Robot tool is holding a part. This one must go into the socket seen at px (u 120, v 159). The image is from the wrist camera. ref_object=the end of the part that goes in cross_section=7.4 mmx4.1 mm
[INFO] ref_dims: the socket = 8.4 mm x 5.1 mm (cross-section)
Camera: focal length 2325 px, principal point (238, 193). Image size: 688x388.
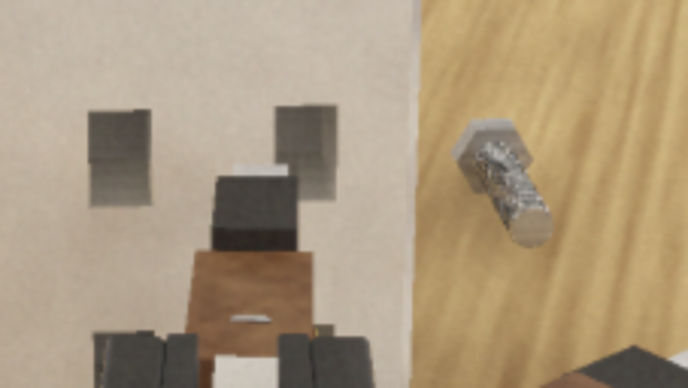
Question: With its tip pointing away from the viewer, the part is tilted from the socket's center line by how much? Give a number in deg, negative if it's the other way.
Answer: 1.6

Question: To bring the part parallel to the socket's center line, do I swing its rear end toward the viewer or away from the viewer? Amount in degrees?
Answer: Away, 1.6°

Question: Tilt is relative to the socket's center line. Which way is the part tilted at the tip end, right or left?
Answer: Right

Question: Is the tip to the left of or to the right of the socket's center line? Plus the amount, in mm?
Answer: Right, 10 mm

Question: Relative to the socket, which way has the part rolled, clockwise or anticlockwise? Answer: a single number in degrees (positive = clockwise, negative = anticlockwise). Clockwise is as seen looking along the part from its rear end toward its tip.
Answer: 0.0

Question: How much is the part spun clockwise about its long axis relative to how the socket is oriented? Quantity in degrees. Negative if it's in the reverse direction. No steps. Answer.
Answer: 0.0

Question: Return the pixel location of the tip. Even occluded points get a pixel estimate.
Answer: (260, 202)

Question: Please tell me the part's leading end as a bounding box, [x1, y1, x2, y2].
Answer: [239, 166, 282, 238]

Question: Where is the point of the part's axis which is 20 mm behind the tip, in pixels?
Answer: (254, 310)

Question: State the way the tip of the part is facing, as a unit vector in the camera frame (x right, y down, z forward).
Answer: [0.03, -0.37, 0.93]

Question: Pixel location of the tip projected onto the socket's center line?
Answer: (125, 214)

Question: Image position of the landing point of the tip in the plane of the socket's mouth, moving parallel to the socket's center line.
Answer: (248, 148)
